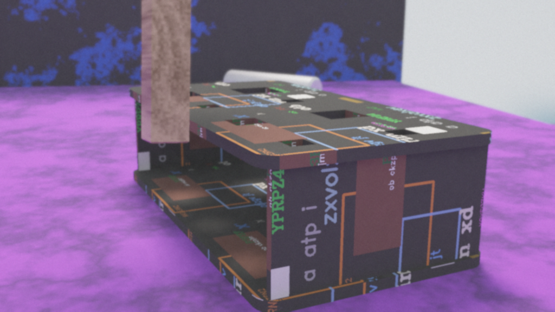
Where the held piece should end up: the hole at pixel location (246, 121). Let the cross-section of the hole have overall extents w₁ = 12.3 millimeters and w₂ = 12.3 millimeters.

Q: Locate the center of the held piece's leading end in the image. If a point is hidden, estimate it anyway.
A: (164, 141)
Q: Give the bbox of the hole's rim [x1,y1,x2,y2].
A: [224, 117, 268, 125]
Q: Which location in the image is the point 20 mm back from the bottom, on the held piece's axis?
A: (165, 73)
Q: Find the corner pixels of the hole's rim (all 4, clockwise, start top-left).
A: (224, 120), (254, 117), (268, 123), (236, 125)
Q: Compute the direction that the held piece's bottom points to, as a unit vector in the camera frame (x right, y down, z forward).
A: [-0.03, 0.99, 0.13]
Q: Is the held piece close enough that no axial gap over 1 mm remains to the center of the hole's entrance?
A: Yes
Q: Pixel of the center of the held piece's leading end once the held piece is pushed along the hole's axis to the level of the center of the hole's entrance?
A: (164, 144)
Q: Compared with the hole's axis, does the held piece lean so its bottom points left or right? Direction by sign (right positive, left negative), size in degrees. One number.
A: -2
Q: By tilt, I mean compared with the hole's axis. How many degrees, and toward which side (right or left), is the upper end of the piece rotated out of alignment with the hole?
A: 2° to the right
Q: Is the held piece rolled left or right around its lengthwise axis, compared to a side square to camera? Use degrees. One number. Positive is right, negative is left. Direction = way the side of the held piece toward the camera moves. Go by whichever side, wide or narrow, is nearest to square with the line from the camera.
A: 16
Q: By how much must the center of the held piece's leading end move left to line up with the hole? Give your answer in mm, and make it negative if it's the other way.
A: -27
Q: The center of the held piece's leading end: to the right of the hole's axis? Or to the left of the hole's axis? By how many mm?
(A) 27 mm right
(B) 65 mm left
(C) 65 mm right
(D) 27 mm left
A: D
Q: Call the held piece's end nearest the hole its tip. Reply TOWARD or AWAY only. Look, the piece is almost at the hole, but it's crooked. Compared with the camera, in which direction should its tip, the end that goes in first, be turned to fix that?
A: AWAY
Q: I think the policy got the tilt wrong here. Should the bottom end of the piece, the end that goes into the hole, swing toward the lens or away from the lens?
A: away
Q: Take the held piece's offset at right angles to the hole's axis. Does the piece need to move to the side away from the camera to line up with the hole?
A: Yes
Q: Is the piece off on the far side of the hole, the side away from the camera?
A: No
